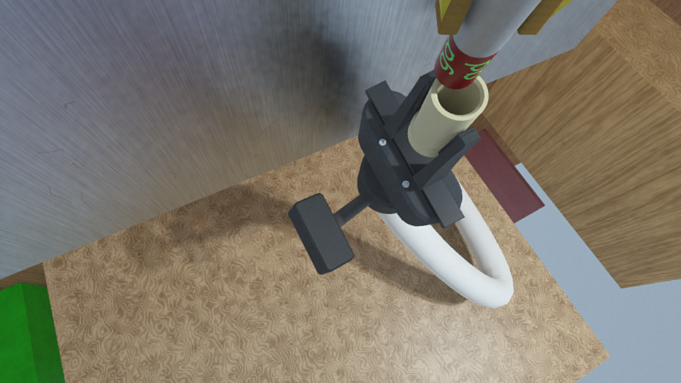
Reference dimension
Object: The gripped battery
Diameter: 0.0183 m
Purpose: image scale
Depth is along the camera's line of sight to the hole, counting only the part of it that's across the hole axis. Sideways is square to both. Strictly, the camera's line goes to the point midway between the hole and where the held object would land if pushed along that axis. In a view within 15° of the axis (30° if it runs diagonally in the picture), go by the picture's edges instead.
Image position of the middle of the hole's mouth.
(459, 93)
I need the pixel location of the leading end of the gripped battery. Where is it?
(455, 68)
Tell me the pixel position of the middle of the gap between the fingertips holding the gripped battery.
(485, 19)
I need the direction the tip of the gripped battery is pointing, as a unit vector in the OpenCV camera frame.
[0.05, 0.08, 1.00]
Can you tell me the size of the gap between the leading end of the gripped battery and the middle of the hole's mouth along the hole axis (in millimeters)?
4.7 mm
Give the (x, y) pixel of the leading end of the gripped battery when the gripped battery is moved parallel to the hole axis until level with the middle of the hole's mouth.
(452, 74)
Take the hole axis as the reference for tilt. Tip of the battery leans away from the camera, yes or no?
Yes
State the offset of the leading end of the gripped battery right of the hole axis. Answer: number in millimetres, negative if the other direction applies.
-7.1
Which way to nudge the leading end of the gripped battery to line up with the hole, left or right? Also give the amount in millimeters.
Right, 7.1 mm
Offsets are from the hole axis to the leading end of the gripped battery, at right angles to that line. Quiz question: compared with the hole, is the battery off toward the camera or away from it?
Away from it
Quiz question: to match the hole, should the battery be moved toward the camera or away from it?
Toward it
